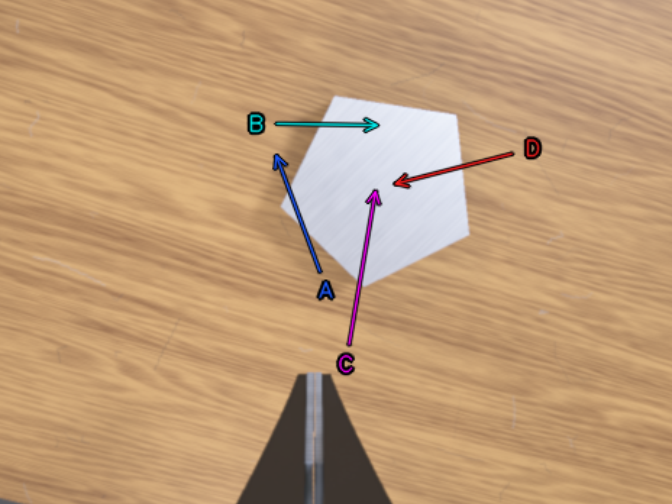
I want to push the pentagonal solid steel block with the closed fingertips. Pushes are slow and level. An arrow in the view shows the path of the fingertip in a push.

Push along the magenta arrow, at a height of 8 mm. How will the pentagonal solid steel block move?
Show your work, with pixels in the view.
The push goes from (349, 344) to (375, 191).
In the view, it goes mostly up.
The center of mass is at (378, 187).
The push's line passes through the center of mass.
Pushing up, through the center of mass, slides it with almost no turn.
Answer: It slides along with almost no turn.
